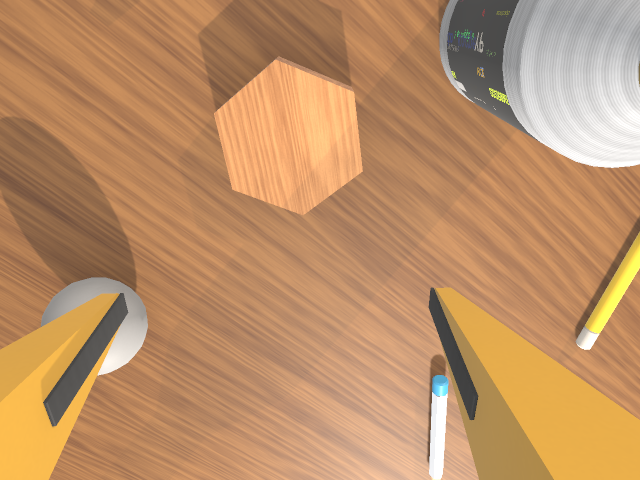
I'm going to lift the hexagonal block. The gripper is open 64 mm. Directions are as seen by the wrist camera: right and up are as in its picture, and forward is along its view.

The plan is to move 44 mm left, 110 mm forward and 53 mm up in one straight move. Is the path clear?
Yes

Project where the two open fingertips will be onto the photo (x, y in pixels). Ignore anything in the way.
[130, 151] and [272, 148]

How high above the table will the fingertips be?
27 mm
